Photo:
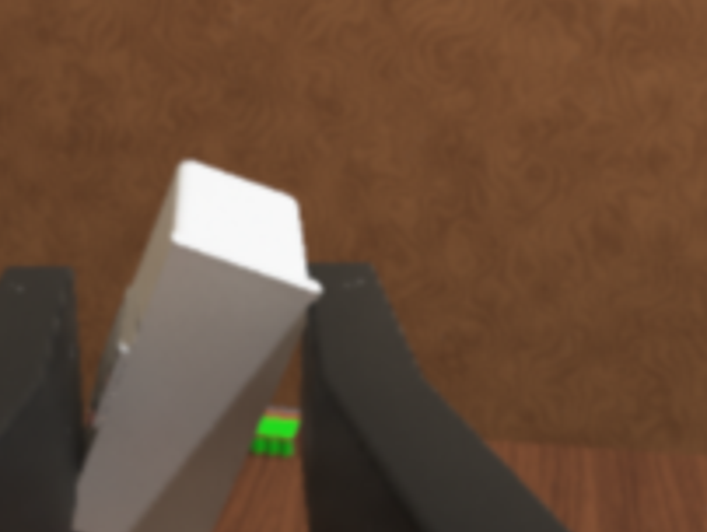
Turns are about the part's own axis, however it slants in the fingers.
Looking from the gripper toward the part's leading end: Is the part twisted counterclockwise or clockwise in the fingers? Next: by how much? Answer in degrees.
21.7 degrees clockwise

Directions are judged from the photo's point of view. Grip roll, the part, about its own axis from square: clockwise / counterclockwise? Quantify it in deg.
21.7 degrees clockwise

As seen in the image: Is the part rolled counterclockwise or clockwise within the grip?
clockwise

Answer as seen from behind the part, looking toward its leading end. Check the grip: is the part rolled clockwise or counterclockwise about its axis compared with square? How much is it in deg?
21.7 degrees clockwise
